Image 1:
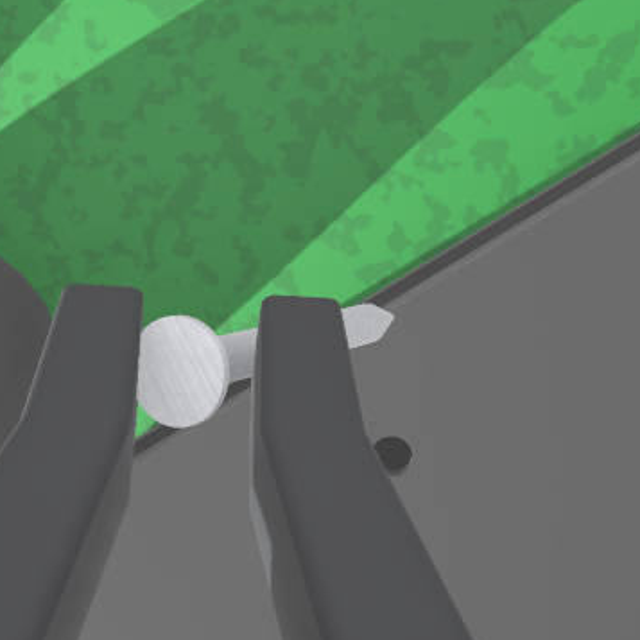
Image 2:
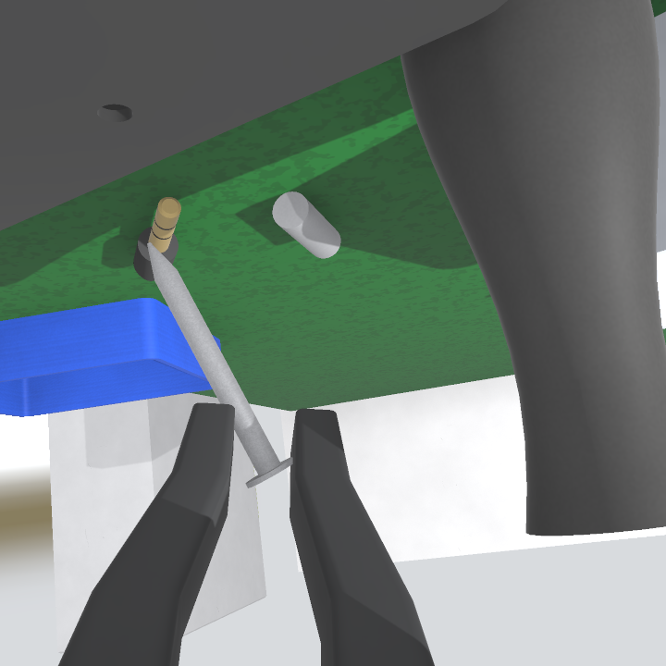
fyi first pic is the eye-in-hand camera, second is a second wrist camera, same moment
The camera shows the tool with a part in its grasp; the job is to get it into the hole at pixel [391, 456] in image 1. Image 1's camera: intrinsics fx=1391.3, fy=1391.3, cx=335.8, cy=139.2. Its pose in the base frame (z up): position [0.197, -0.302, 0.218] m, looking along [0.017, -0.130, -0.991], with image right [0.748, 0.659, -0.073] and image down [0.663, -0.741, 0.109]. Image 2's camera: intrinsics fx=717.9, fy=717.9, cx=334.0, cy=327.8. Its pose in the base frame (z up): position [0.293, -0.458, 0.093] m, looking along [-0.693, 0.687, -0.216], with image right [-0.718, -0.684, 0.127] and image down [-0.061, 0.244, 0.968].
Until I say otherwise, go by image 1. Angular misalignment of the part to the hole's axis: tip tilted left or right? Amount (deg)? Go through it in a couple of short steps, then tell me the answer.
Tip at (391, 317)
50 mm back along its center line: (186, 368)
If it were straight, that would be at (373, 441)
The difference has a component of 197.0 px left
At about 10.35 px/mm, that's 197.0 / 10.35 = 19.0 mm
Its back end leans asin(19.0 / 50) = 22° that way, so its tip points right
Answer: right, 22°
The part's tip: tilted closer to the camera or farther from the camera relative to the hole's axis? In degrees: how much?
farther, 4°
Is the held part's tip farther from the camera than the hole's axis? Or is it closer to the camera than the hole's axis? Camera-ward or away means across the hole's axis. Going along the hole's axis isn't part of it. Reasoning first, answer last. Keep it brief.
Image 1: tip at (391, 317), hole at (391, 456)
Image 2: tip at (148, 243), hole at (115, 113)
Let g be the gap along the axis, d the offset away from image 1's camera, and s the offset to the right in image 1
s ≈ -2.2 mm
In image 1 it looks -17.6 mm out along the axis: 0.33 g + 0.94 d + 0.02 s = -17.6
In image 2 it looks 24.8 mm out along the axis: 0.87 g - 0.5 d + 0.05 s = 24.8
Solving: g = 14.9 mm, d = -23.9 mm
Answer: closer
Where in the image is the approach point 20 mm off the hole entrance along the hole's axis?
(386, 508)
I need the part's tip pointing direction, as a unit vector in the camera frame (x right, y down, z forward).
[0.44, 0.01, 0.90]
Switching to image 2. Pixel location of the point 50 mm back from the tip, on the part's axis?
(267, 465)
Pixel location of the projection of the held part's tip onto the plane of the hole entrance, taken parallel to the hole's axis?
(143, 173)
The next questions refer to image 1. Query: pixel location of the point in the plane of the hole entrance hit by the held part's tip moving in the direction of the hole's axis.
(395, 291)
